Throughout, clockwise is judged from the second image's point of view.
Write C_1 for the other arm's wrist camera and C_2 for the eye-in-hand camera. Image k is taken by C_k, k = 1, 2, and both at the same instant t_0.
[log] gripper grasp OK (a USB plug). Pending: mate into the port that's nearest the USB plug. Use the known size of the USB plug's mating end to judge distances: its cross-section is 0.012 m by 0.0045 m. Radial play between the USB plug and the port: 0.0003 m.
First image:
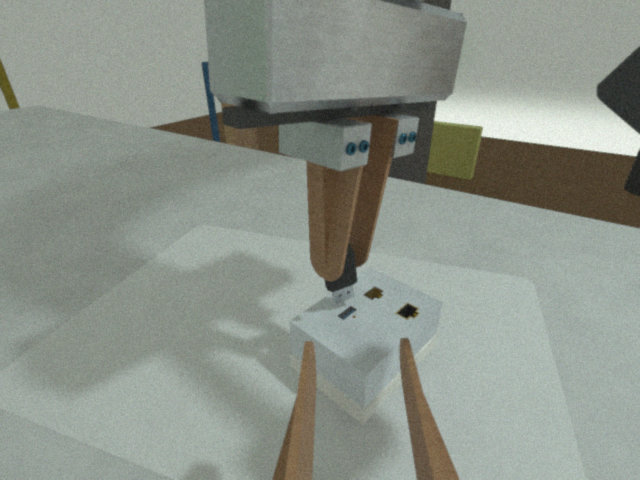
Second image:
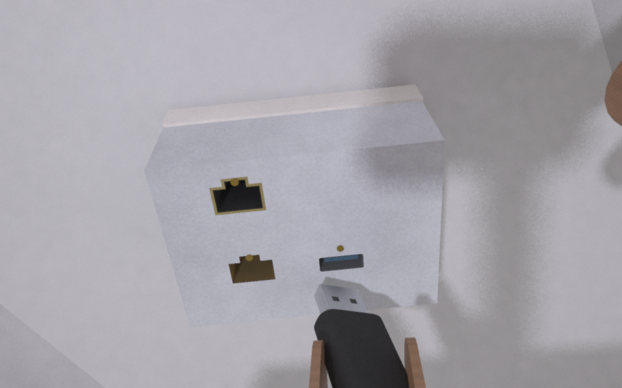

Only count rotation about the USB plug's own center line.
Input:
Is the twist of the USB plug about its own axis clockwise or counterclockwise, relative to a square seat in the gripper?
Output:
clockwise

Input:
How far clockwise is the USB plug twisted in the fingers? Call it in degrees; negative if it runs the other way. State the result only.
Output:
25.7

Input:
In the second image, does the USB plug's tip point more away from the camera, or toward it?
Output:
away
